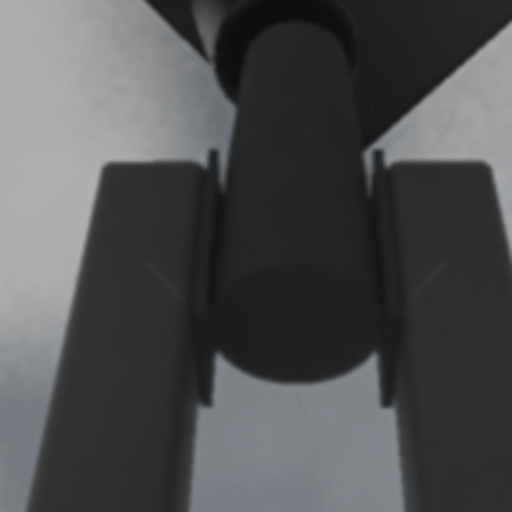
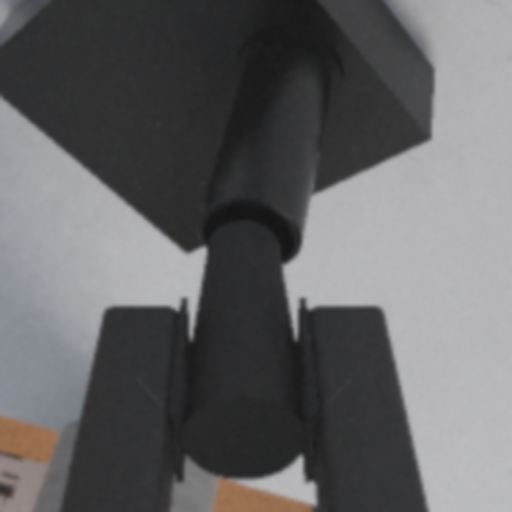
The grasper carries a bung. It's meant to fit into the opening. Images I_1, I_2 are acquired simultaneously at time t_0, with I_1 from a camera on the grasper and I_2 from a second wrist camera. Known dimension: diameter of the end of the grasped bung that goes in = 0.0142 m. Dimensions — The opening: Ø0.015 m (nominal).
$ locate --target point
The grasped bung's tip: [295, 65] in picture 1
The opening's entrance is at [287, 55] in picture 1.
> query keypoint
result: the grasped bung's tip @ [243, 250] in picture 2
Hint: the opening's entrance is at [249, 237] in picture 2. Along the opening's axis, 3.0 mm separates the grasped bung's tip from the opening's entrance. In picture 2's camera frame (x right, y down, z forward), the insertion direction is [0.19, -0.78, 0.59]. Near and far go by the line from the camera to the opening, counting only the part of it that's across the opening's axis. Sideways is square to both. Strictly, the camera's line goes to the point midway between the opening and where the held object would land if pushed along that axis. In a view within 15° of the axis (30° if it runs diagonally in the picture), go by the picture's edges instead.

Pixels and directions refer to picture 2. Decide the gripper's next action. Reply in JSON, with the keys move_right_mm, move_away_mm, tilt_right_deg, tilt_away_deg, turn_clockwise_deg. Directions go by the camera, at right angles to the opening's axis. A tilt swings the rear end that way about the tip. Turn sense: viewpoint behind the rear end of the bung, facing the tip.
{"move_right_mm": 0.4, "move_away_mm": 0.0, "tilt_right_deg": -8, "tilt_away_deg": 16, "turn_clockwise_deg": 0}
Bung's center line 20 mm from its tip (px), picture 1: [295, 177]
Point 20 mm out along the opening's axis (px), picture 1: [323, 120]
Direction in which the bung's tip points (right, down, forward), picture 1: [0.01, -0.62, 0.78]
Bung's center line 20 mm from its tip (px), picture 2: [243, 332]
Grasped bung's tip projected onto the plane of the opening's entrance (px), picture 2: [246, 237]
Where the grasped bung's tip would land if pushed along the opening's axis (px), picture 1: [290, 56]
